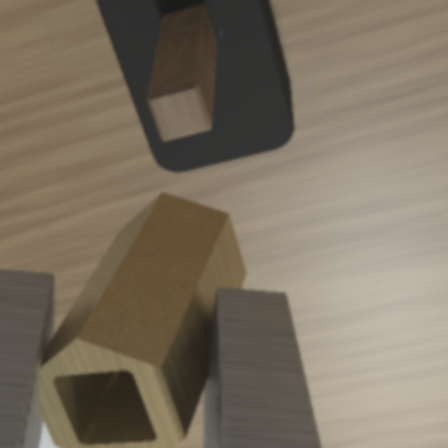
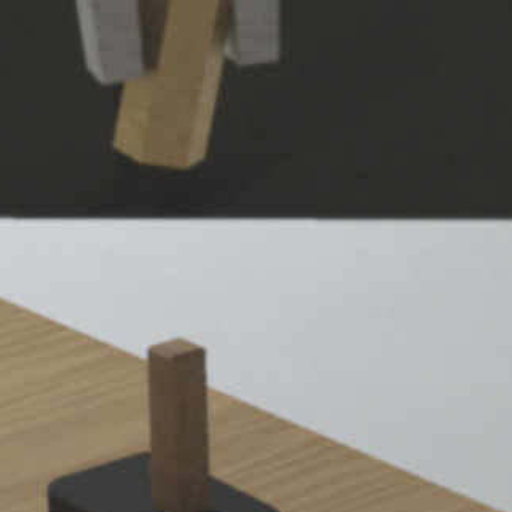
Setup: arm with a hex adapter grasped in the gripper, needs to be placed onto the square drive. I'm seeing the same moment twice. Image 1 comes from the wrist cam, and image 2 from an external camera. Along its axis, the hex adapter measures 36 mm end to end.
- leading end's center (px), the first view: [183, 250]
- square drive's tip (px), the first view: [179, 114]
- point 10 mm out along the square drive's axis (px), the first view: [176, 141]
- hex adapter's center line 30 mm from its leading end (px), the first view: [119, 378]
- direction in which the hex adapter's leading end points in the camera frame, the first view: [0.29, -0.52, 0.80]
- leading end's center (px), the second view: [158, 153]
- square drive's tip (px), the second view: [176, 346]
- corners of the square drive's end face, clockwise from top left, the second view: [149, 345], [180, 337], [202, 346], [172, 355]
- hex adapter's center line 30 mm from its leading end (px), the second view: [184, 13]
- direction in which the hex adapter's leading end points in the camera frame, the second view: [-0.18, 0.91, 0.37]
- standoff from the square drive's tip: 43 mm
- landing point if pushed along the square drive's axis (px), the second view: [165, 350]
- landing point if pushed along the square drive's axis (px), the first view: [196, 108]
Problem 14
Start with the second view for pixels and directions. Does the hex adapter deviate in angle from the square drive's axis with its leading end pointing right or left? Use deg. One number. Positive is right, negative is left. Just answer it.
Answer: -12
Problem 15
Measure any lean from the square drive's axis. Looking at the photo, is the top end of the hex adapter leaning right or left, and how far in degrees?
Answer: Right, 12°
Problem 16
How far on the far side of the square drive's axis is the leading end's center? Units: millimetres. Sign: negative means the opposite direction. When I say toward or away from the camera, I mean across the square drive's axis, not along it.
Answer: -2
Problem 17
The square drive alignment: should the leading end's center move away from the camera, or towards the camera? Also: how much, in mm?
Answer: away, 2 mm
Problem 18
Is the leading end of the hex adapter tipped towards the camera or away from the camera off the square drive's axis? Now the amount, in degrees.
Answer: away, 1°
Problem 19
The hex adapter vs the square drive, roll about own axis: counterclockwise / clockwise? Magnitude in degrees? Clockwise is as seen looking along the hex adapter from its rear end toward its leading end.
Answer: counterclockwise, 1°
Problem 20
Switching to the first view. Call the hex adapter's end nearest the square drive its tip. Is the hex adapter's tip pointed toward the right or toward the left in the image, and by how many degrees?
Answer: Toward the right, 11°
